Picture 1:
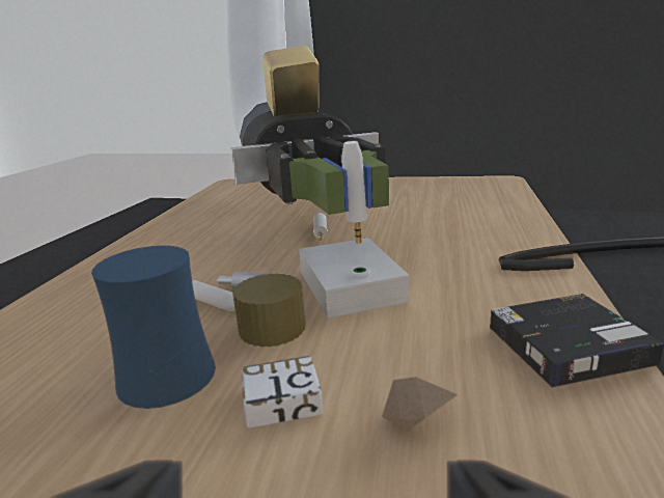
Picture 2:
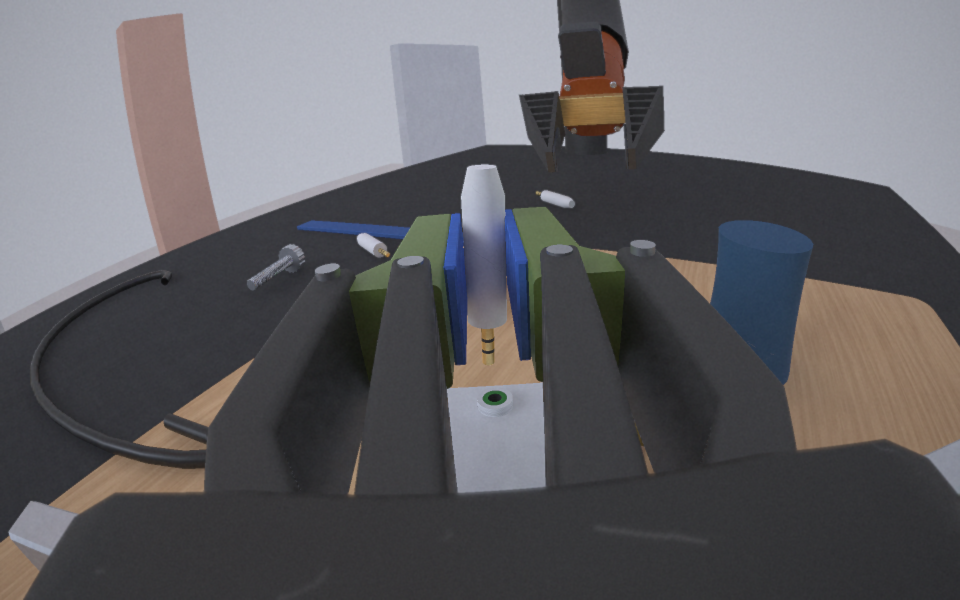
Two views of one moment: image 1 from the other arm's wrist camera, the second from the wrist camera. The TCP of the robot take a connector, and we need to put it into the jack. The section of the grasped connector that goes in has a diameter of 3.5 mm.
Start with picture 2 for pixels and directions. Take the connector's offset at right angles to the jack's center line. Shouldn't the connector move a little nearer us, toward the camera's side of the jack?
No
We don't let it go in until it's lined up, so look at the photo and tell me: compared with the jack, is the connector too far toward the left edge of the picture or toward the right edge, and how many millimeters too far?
Toward the left edge, 1.1 mm
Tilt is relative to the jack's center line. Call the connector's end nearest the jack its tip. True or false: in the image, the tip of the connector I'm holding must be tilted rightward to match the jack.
True
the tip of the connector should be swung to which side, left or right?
right
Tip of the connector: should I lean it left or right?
Right.
